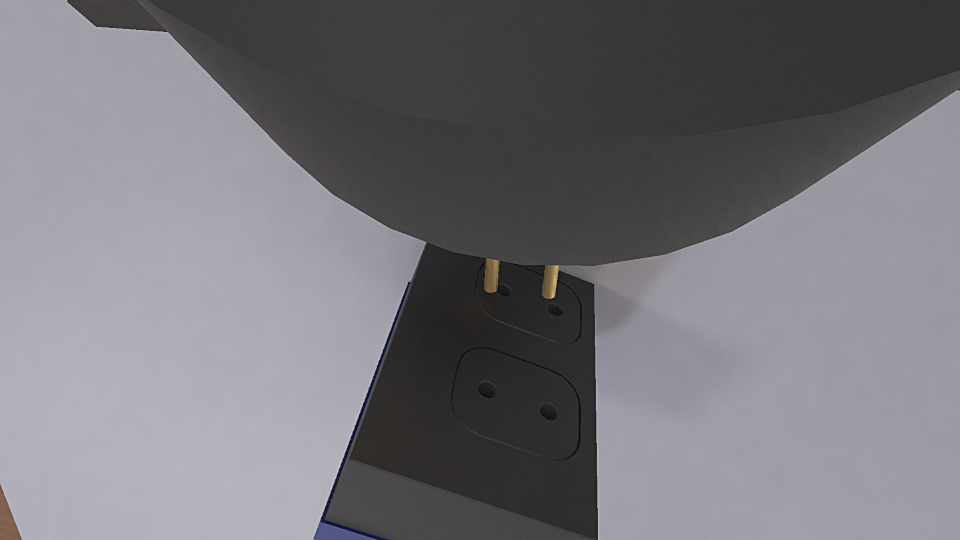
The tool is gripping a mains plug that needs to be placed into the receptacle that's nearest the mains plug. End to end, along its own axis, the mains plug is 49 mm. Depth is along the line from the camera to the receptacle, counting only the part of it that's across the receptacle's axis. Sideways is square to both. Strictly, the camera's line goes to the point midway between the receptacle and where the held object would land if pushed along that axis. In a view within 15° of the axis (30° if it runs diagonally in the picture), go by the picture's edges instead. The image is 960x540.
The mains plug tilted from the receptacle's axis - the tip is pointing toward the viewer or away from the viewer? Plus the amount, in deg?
toward, 3°
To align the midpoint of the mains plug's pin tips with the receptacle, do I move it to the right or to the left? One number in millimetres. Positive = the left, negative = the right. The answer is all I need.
-4.2
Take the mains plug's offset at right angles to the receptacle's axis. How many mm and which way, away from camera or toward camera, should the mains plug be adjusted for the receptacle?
5.7 mm away from the camera.
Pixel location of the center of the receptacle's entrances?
[529, 299]
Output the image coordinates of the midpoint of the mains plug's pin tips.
[519, 293]
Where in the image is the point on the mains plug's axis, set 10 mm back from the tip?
[521, 267]
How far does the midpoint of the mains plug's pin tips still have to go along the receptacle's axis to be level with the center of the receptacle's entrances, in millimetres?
4.8 mm
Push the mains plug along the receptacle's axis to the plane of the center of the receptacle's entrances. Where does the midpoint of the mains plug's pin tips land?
[513, 302]
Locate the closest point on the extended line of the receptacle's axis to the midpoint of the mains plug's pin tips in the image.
[535, 290]
